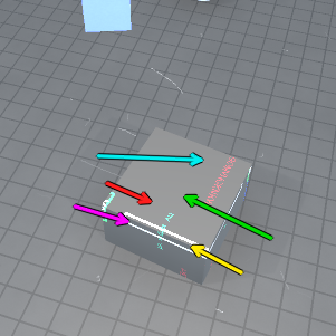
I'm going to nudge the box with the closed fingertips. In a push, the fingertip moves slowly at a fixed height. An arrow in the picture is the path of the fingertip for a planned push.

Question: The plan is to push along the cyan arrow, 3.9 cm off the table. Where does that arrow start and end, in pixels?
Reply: From (98, 156) to (200, 159)

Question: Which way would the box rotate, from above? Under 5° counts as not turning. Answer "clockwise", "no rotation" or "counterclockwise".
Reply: clockwise
